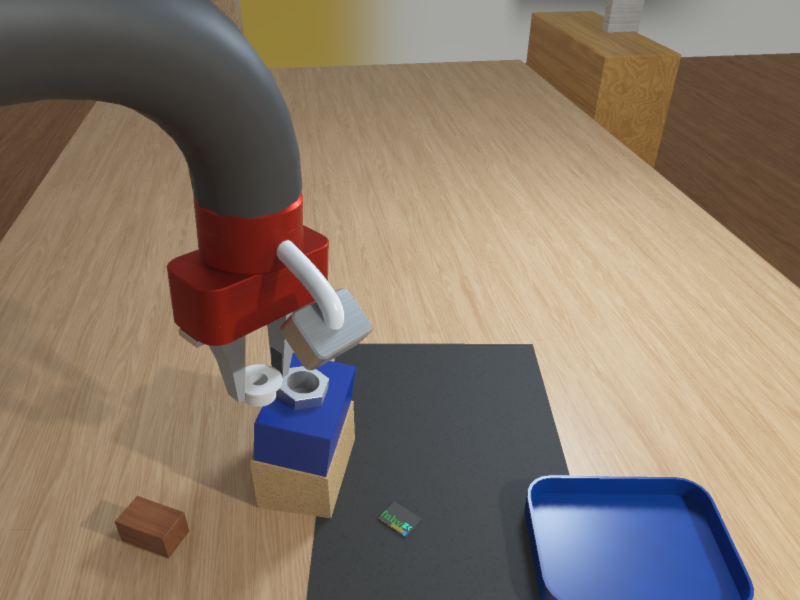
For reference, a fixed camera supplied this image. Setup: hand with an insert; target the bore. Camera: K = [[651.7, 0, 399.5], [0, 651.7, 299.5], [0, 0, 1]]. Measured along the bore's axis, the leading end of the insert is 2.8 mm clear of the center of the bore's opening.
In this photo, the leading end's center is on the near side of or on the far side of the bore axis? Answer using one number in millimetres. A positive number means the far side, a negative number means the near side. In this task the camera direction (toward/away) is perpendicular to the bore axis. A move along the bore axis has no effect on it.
-20.0
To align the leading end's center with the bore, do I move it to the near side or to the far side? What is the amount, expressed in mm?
far side, 20.0 mm
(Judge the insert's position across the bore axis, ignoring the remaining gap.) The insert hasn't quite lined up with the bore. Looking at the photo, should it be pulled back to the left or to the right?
It should be pulled back to the right.
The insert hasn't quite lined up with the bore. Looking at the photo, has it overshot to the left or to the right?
It has overshot to the left.
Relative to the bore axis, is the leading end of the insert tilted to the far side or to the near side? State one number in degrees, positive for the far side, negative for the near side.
-2
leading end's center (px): (259, 394)
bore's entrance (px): (303, 382)
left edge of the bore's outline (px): (286, 381)
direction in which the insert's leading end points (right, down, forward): [-0.11, 0.82, 0.56]
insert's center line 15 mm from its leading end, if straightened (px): (259, 381)
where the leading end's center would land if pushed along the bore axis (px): (259, 397)
